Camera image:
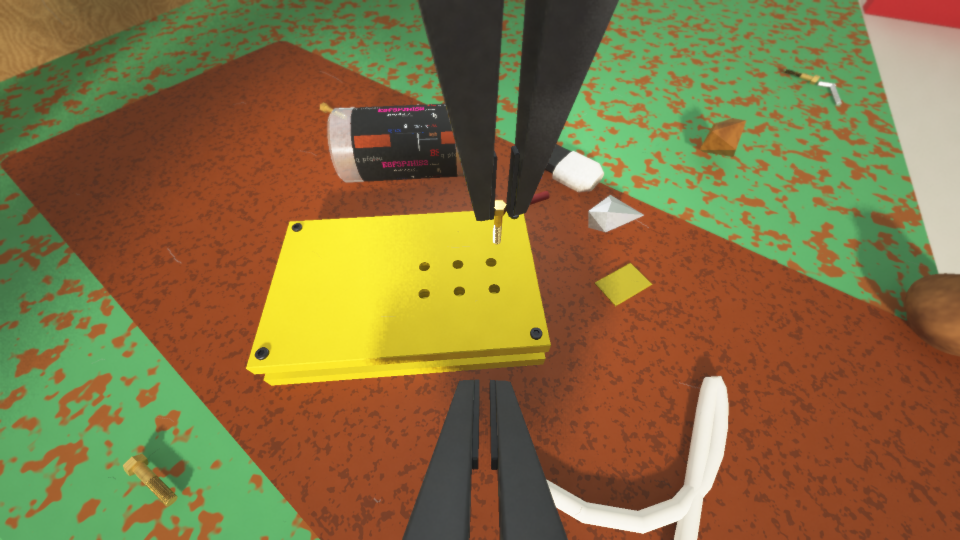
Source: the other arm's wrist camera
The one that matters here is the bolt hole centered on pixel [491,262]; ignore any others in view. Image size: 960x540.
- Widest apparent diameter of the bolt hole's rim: 11 px
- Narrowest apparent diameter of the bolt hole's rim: 9 px
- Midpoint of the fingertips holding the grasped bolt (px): [499, 214]
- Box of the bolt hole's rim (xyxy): [485, 257, 496, 266]
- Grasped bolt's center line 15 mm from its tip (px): [498, 221]
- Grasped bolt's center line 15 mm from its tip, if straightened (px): [498, 221]
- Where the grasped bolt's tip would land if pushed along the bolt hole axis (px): [496, 245]

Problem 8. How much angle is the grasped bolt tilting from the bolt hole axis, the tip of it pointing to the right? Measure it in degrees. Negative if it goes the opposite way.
0

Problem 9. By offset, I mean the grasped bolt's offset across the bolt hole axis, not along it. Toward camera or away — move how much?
11.0 mm toward the camera.

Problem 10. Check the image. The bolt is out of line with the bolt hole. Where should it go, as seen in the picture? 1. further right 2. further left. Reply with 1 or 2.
2

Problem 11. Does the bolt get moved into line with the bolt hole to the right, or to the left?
left
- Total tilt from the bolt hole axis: 0°
